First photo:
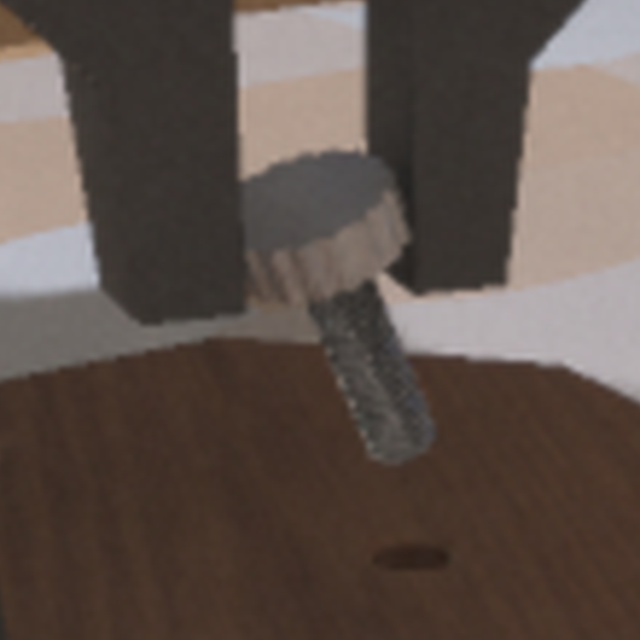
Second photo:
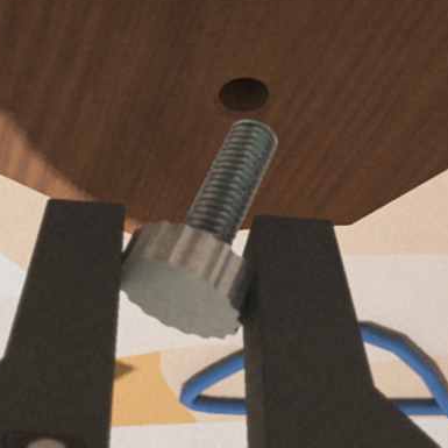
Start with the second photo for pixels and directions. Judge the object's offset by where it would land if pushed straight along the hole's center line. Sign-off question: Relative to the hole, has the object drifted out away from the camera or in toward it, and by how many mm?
In toward the camera, 2.7 mm
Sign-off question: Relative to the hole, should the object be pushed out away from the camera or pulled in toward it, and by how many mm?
Out away from the camera, 2.7 mm
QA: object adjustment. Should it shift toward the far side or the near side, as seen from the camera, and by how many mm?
Far side, 2.7 mm
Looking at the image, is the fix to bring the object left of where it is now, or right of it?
The fix is to bring it left.
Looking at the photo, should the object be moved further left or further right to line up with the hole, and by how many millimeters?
Further left, 1.1 mm
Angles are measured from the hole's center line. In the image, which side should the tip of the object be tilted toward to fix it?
Left
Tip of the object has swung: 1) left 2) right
2
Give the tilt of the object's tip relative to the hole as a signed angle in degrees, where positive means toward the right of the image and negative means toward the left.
+22°
